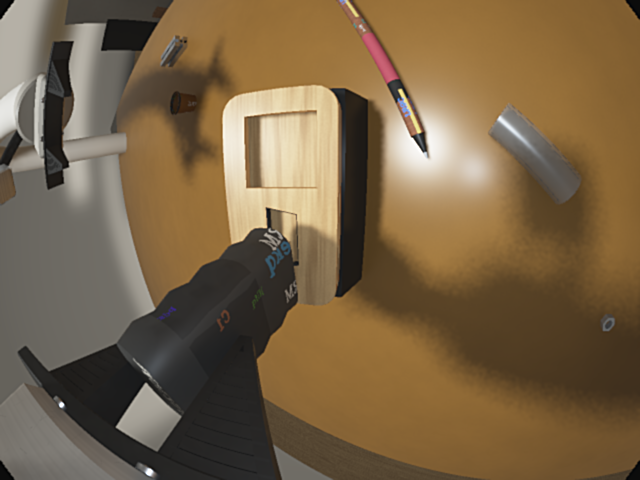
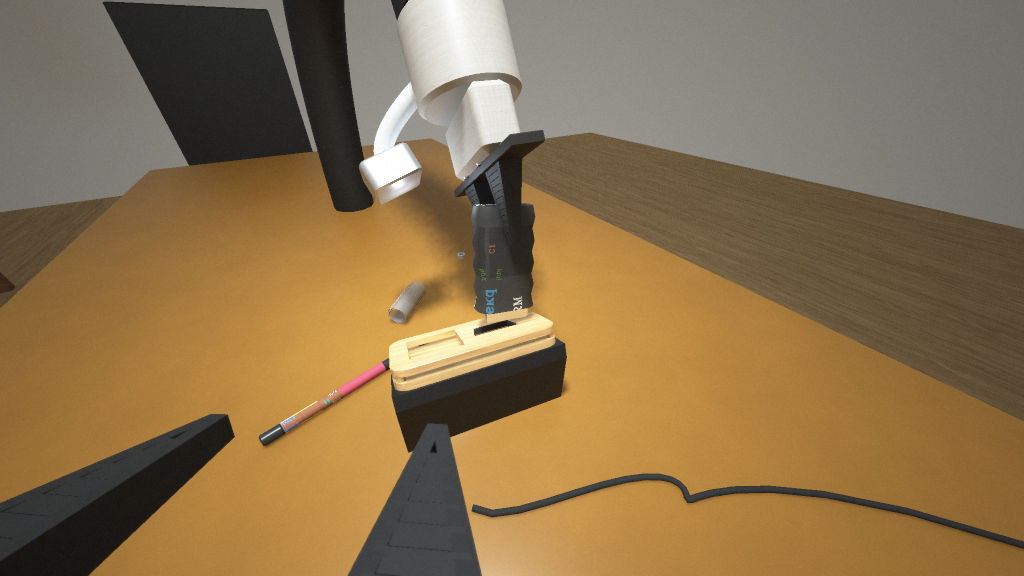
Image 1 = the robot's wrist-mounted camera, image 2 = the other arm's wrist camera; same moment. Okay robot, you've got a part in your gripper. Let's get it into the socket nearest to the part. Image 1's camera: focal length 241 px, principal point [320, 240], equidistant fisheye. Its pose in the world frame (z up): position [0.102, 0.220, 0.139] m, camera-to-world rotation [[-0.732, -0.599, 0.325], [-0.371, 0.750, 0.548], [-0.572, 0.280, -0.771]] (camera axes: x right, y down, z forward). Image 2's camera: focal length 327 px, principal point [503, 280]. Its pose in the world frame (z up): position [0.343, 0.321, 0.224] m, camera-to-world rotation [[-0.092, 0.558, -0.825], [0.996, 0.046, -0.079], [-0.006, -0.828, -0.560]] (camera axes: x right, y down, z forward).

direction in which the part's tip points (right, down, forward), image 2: [0.00, 0.95, 0.30]
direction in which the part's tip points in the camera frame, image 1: [0.33, -0.42, 0.84]
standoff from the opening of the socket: 6.0 mm
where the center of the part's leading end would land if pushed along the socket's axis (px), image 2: [505, 323]
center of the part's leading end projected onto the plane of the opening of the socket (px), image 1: [284, 257]
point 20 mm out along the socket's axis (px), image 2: [489, 302]
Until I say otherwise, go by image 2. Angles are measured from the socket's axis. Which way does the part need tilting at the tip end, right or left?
Right
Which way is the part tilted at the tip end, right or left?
Left
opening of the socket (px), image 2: [493, 327]
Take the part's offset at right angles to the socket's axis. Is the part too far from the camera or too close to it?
Too far from the camera, by 3.2 mm.
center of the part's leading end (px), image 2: [503, 316]
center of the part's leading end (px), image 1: [280, 261]
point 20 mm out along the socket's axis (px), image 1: [268, 254]
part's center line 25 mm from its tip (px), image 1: [254, 289]
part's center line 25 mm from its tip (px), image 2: [503, 285]
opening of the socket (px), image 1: [282, 239]
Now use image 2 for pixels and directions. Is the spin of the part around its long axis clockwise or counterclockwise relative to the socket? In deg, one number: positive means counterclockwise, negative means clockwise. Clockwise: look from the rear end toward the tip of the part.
2
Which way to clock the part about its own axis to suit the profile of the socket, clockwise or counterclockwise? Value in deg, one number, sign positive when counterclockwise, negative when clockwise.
-2
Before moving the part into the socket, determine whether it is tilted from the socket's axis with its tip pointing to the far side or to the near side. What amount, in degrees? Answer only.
far side, 7 degrees
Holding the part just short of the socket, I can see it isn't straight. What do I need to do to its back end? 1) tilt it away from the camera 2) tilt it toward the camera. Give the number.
1
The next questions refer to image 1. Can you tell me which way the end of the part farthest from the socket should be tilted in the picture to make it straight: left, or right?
Right
